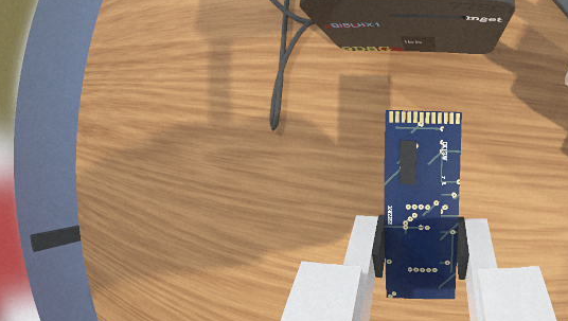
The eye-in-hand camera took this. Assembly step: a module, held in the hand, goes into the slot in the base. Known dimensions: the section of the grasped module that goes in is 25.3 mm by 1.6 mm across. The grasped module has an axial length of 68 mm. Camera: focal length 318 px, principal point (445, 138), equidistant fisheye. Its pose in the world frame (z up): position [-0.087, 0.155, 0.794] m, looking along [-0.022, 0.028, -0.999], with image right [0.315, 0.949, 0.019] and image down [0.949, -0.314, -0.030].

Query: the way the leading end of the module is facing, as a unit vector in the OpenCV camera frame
[0.03, -1.00, -0.03]
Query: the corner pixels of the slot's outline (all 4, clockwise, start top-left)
(388, 13), (465, 16), (465, 19), (389, 17)
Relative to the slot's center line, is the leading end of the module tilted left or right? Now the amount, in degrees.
1° left
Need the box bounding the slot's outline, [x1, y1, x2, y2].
[388, 13, 465, 19]
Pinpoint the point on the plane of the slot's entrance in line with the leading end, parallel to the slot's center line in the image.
(428, 16)
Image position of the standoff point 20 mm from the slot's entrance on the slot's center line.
(423, 70)
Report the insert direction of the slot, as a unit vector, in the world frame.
[-0.94, 0.35, 0.00]
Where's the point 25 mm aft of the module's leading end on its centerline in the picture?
(421, 185)
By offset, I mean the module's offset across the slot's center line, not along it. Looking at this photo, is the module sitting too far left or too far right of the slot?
It's sitting too far right.
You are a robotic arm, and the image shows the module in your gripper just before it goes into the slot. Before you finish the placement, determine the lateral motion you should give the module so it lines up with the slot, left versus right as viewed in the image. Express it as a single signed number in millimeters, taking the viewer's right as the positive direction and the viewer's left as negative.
-1 mm
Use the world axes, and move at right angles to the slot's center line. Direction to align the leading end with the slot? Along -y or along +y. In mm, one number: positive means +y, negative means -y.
-1
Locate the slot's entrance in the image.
(427, 16)
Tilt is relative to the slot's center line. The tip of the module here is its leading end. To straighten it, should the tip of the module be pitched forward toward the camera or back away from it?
The tip should be pitched back away from the camera.
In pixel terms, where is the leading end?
(423, 111)
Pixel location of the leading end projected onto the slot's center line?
(421, 110)
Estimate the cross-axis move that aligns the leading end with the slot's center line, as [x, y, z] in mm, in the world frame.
[-0.2, -0.6, 0.8]
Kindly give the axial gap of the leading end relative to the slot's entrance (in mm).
34
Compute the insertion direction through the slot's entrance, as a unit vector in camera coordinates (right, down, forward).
[0.04, -1.00, 0.03]
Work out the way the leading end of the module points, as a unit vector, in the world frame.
[-0.94, 0.34, 0.06]
